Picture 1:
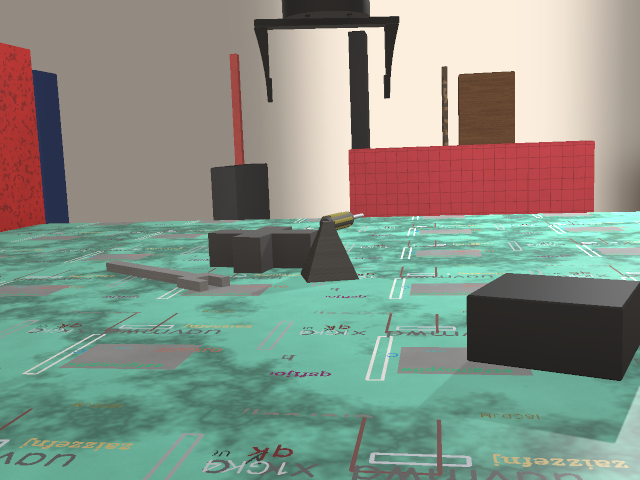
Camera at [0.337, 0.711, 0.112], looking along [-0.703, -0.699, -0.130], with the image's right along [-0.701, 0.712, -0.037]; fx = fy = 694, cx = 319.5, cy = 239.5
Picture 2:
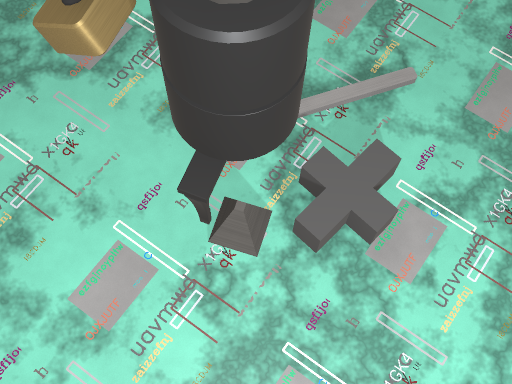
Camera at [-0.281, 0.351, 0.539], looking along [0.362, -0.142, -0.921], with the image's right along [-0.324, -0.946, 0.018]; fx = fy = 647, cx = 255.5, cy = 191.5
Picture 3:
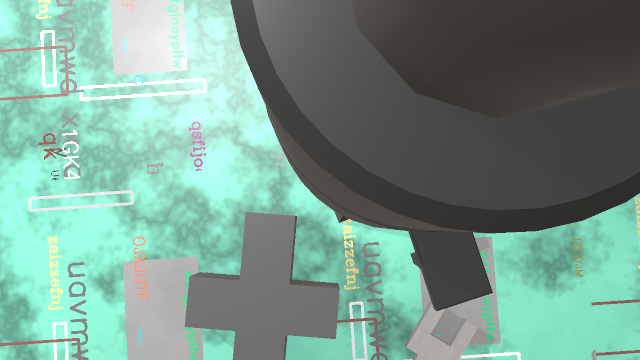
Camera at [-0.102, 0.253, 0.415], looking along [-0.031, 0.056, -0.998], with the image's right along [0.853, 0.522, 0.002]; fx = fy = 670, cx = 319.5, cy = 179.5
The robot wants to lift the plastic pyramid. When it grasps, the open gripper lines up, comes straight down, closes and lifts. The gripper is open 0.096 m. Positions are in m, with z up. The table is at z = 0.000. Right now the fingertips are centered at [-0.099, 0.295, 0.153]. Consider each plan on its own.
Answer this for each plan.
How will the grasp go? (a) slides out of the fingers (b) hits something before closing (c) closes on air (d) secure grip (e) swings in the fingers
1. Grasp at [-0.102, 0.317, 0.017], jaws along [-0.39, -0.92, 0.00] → a
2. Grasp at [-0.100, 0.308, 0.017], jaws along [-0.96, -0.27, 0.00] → a
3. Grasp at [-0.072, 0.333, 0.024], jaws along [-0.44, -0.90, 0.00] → b
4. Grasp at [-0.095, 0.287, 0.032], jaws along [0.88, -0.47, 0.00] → d
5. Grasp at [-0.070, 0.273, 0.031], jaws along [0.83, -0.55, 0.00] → d
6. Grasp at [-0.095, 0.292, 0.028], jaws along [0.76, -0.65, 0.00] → d
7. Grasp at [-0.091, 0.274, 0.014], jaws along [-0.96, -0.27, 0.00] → a
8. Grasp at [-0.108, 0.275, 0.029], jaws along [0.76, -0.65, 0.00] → c
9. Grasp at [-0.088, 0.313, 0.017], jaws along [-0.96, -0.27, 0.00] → a
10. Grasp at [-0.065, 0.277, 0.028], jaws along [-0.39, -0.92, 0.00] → c
